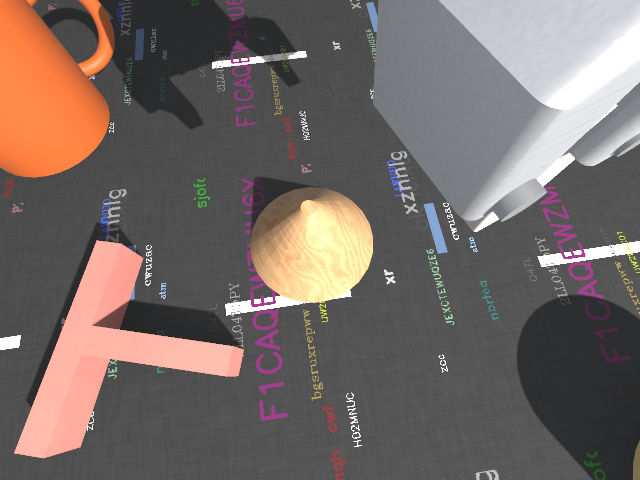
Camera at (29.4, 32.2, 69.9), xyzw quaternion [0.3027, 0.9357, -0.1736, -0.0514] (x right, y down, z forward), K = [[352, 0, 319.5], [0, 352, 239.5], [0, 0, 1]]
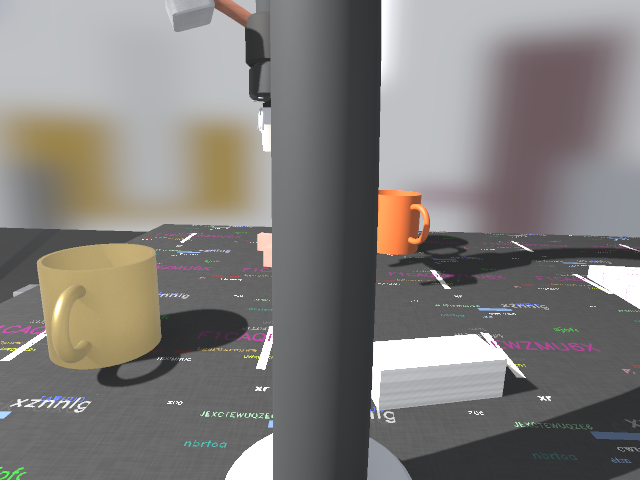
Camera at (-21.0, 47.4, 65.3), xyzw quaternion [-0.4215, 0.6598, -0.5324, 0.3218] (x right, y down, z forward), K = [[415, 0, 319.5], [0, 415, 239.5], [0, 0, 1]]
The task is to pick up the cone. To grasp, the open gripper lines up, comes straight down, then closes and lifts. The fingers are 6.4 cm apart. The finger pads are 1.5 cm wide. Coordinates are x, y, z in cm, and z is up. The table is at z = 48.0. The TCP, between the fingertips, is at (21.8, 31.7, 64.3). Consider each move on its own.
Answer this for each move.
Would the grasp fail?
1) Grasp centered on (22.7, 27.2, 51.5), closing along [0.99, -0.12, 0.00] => Yes.
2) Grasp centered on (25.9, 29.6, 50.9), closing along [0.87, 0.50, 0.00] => Yes.
